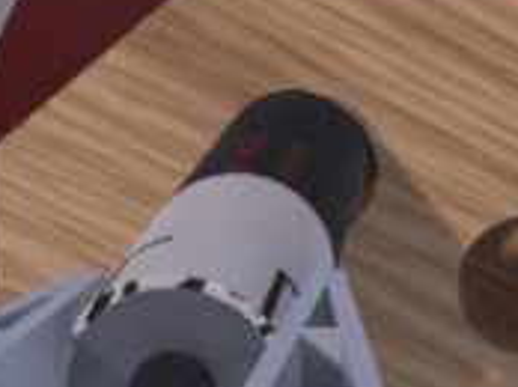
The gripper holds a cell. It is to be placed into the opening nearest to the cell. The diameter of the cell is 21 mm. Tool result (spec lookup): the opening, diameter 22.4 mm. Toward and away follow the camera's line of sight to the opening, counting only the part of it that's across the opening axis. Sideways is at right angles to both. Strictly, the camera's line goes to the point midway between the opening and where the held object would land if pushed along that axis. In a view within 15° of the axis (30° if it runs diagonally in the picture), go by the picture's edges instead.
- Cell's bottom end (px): [294, 159]
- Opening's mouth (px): [303, 169]
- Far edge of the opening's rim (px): [269, 232]
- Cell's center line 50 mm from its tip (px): [221, 298]
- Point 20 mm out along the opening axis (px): [280, 212]
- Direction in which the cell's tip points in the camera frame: [-0.01, -0.18, 0.98]
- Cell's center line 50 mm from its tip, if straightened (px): [219, 291]
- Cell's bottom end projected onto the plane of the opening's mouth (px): [301, 147]
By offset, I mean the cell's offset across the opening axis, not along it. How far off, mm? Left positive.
1.8 mm
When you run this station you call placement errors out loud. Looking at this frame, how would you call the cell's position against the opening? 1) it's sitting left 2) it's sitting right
1
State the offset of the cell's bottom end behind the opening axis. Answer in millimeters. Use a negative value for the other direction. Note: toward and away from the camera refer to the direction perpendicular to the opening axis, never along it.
-2.8
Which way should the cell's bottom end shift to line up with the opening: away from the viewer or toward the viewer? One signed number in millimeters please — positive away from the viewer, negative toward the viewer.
2.8
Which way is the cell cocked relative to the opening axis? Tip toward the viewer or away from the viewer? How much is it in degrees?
Toward, 1°
